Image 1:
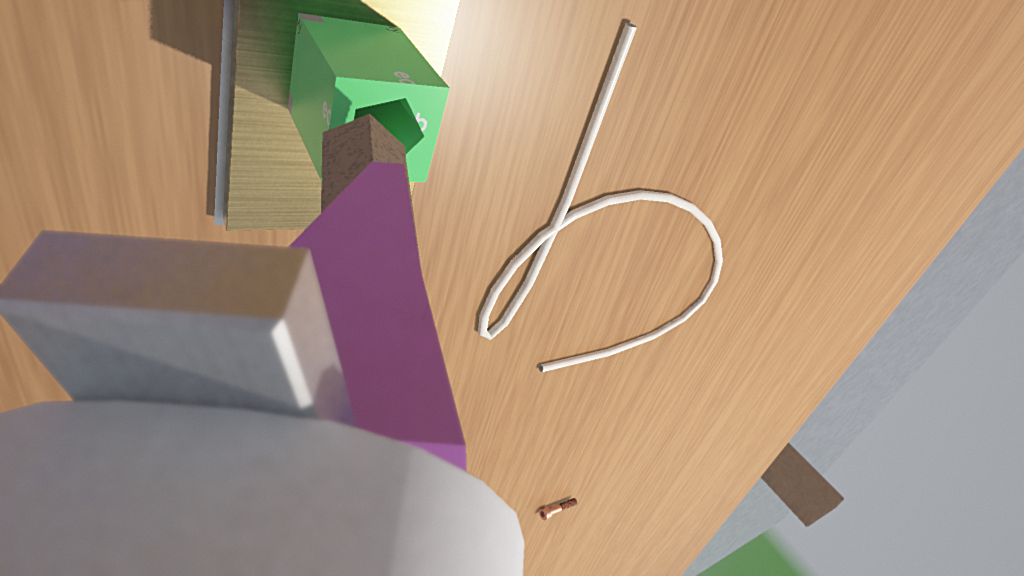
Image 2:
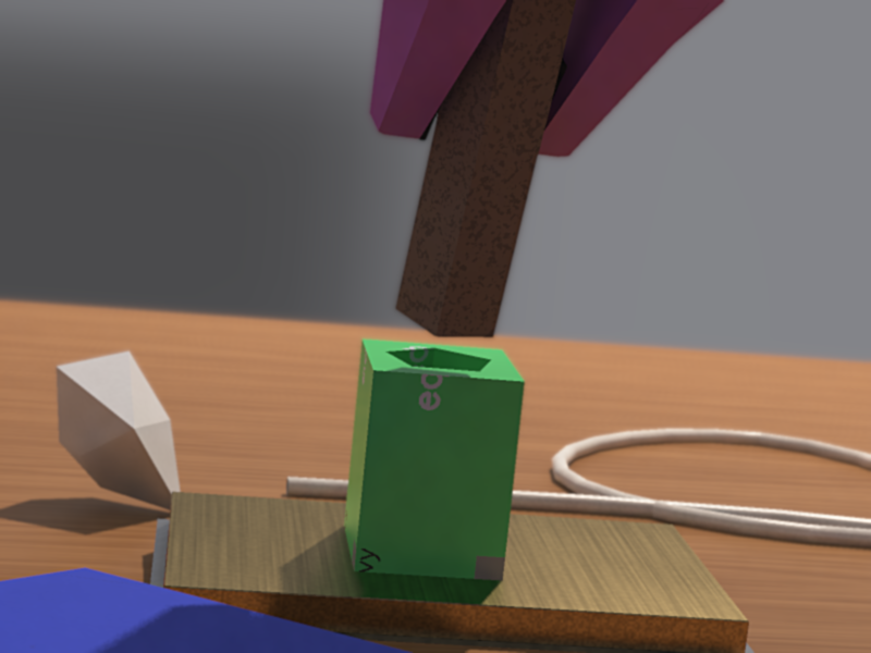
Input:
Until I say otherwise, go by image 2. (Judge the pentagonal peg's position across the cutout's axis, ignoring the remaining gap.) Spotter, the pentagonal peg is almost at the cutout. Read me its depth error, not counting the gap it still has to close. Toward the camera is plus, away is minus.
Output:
+7 mm

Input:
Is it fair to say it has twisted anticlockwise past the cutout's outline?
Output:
Yes

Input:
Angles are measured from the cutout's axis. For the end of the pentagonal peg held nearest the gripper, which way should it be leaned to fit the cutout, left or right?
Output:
left

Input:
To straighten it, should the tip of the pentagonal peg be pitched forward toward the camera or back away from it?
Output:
The tip should be pitched forward toward the camera.

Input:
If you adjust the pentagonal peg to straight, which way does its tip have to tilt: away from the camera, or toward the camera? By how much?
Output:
Toward the camera, 14 degrees
